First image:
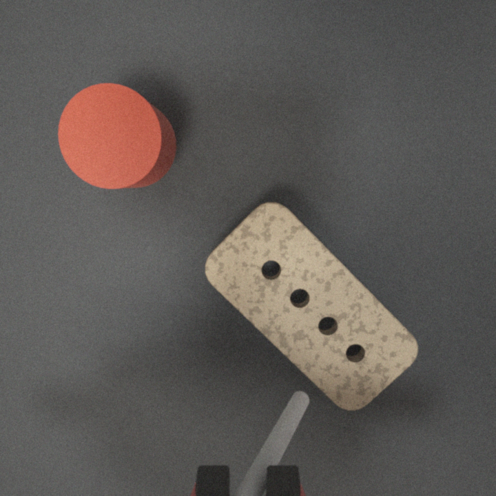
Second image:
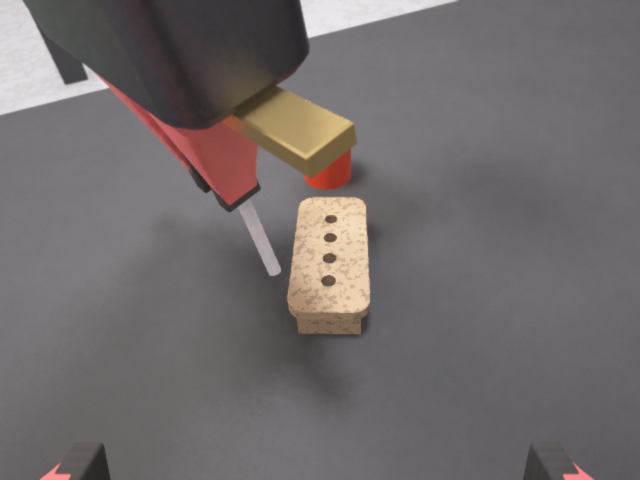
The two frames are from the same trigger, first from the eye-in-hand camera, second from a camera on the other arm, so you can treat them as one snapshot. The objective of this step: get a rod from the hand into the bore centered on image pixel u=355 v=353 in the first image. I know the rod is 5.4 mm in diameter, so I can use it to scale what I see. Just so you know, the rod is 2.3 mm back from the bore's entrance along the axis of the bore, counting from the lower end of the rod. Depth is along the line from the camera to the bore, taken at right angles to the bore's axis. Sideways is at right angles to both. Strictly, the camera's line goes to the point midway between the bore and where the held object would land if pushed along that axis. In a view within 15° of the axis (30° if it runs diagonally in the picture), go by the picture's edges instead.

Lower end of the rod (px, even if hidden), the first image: (301, 398)
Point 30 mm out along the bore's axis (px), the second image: (325, 227)
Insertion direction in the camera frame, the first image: [0.00, -0.15, 0.99]
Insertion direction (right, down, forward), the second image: [0.05, 0.72, 0.69]
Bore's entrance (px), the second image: (328, 280)
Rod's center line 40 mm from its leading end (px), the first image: (256, 480)
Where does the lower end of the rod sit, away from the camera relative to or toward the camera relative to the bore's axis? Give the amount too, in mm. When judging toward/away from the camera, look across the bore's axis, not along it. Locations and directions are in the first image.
Away, 6.2 mm
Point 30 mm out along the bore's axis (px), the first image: (384, 399)
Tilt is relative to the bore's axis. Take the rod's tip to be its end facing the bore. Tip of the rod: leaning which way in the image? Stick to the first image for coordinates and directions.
Right
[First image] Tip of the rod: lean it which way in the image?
Left
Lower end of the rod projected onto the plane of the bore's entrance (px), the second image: (276, 276)
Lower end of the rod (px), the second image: (275, 272)
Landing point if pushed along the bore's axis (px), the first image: (300, 395)
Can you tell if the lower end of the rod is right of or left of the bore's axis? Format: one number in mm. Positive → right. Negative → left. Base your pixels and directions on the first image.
-21.2
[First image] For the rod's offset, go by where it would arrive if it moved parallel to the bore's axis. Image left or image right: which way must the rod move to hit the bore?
Image right
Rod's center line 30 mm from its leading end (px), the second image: (247, 210)
